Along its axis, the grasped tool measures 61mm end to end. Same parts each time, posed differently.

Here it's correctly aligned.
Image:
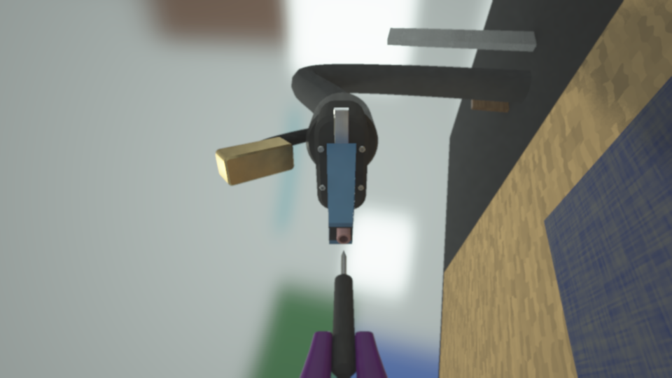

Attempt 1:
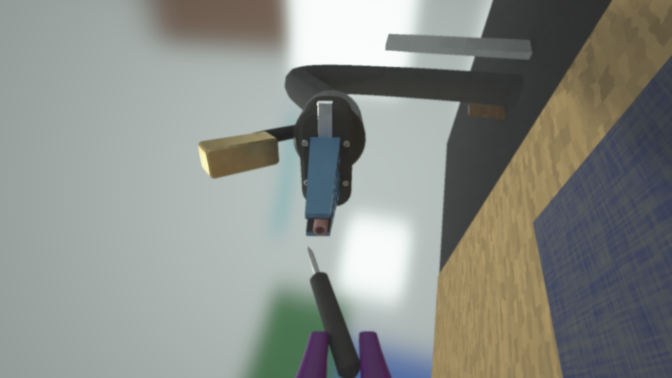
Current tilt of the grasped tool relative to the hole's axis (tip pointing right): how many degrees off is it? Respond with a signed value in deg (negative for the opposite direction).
-20
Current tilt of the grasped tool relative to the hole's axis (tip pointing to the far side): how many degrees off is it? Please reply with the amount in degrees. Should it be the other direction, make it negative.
-4

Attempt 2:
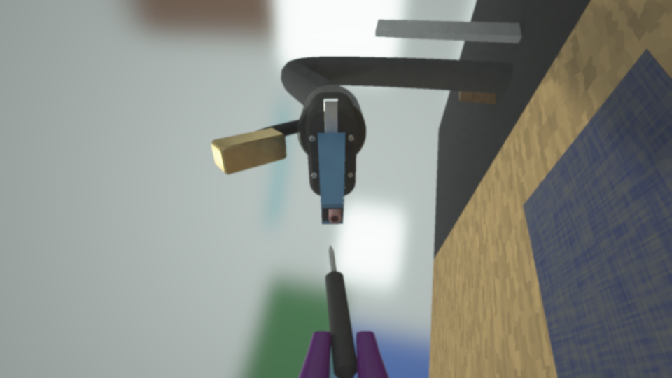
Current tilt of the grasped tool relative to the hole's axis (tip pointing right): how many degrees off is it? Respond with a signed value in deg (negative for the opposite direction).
-5
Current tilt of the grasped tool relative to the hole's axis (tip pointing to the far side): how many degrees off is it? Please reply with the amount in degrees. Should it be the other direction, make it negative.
-3
